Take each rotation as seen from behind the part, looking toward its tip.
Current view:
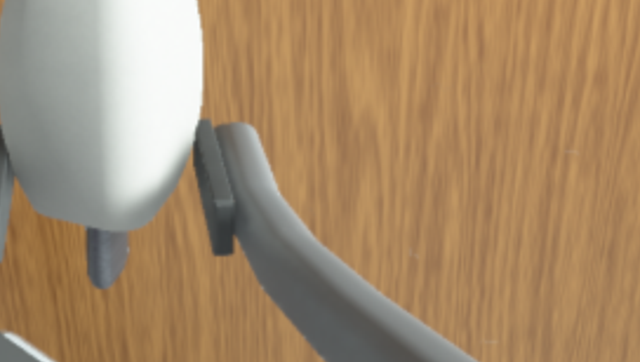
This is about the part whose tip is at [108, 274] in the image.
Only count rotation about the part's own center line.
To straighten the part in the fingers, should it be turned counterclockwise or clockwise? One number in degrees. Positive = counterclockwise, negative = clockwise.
26

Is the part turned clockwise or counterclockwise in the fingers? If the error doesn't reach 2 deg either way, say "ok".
clockwise
